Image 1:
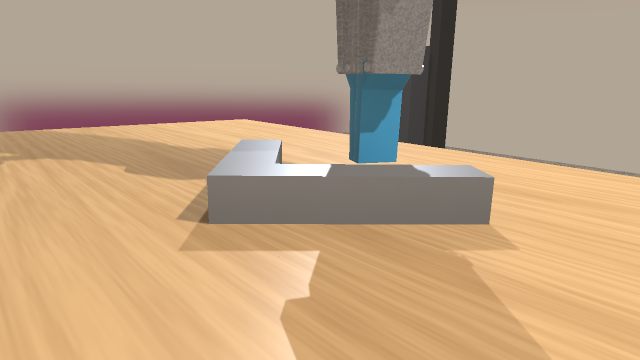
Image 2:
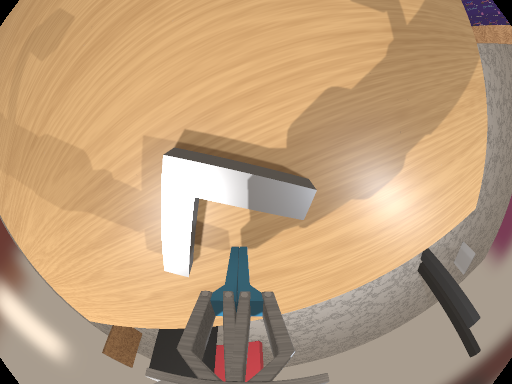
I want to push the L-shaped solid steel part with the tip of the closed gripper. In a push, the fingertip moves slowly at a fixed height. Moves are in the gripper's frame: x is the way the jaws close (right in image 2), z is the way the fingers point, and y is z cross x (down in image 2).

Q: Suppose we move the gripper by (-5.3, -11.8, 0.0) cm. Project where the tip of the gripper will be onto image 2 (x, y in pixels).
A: (154, 116)

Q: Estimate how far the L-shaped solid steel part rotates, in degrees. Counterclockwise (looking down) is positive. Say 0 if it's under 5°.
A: 15
